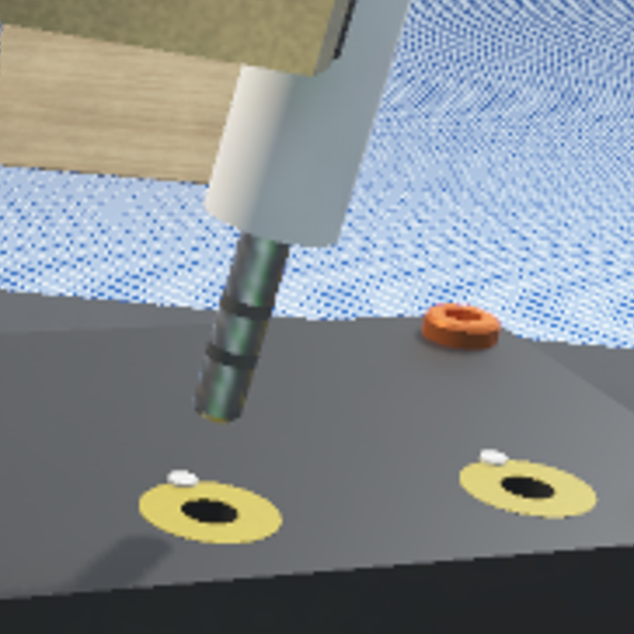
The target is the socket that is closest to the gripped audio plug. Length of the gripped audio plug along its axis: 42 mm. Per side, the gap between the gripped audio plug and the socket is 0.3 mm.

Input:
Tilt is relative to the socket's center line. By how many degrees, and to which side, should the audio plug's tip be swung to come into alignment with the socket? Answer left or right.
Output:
9 degrees, right
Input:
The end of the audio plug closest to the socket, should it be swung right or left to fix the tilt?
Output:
It should be swung right.
